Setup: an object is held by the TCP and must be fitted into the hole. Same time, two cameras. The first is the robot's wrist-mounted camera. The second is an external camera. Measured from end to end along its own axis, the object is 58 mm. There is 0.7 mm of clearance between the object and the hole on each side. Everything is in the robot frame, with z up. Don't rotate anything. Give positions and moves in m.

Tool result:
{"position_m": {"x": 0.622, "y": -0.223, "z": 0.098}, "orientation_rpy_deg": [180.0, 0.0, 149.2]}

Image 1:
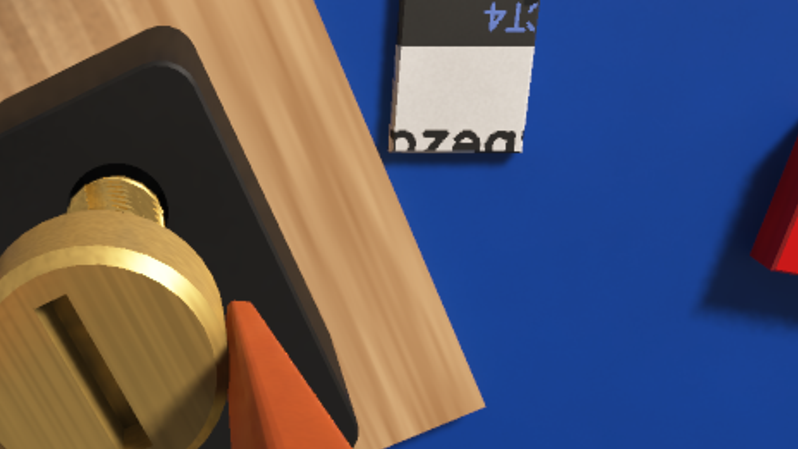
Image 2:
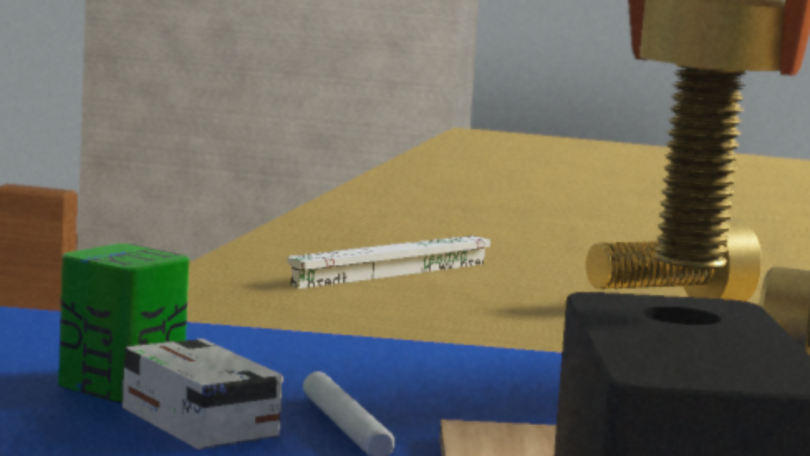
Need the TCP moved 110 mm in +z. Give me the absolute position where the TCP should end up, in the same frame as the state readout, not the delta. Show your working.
Now at {"x": 0.622, "y": -0.223, "z": 0.098}
Move by {"x": 0.000, "y": 0.000, "z": 0.110}
x: 0.622 + 0.000 = 0.622
y: -0.223 + 0.000 = -0.223
z: 0.098 + 0.110 = 0.208
Final answer: {"x": 0.622, "y": -0.223, "z": 0.208}
